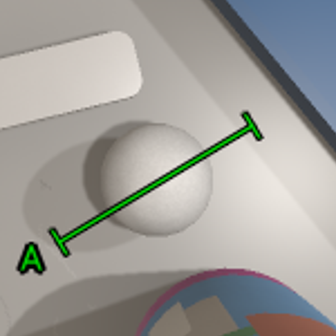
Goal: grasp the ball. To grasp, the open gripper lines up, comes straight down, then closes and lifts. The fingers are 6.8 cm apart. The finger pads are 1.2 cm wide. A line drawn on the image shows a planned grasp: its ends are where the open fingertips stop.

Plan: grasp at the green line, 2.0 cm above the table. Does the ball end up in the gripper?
Yes.
